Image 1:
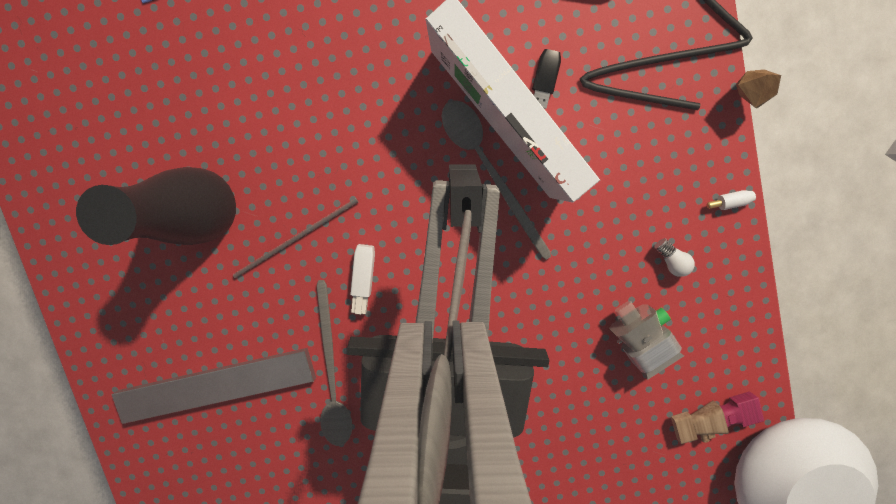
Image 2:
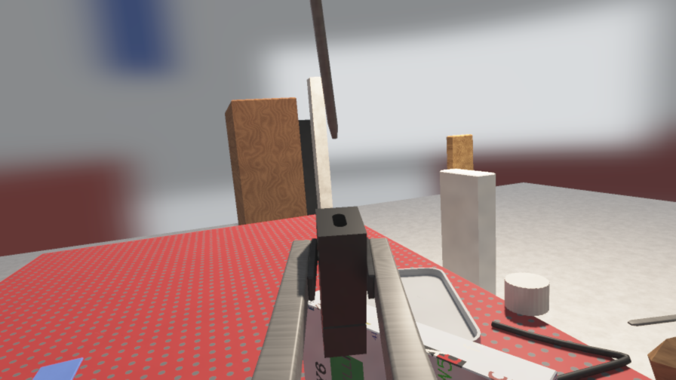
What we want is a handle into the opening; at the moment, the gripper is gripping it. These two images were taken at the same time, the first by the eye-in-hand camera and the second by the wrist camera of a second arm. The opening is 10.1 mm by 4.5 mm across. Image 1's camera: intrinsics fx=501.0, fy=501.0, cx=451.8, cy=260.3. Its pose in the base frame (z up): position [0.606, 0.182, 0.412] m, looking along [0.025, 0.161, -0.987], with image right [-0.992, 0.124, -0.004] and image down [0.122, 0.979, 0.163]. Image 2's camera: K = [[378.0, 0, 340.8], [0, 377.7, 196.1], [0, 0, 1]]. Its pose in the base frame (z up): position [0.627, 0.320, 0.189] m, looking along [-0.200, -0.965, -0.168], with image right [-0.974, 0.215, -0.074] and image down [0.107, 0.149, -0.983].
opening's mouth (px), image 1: (466, 206)
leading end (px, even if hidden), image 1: (468, 215)
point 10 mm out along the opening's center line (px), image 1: (467, 212)
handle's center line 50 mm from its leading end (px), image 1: (460, 267)
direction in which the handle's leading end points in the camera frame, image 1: [0.08, -0.45, 0.89]
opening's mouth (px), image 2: (339, 220)
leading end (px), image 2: (334, 136)
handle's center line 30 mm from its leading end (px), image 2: (320, 36)
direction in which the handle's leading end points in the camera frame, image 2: [0.12, 0.88, 0.46]
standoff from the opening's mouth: 27.9 mm
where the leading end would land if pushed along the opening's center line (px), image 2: (336, 214)
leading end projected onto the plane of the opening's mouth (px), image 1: (465, 198)
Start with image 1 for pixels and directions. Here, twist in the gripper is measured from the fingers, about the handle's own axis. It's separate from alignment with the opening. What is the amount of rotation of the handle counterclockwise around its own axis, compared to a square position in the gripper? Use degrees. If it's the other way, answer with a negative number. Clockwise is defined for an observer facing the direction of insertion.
0
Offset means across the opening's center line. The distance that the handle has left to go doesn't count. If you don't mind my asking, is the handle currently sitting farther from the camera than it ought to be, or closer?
closer
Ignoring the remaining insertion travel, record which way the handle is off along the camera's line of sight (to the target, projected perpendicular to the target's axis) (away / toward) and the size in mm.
Toward, 4.3 mm
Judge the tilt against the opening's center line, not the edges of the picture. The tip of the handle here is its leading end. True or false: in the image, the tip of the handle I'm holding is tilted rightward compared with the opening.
True
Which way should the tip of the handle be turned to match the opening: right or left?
Left
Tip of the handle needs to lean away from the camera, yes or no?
Yes
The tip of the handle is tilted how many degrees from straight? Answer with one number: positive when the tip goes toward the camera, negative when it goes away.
+3°
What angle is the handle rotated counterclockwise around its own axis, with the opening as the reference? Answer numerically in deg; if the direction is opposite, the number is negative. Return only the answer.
0
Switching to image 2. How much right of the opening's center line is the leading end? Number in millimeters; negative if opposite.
-0.9
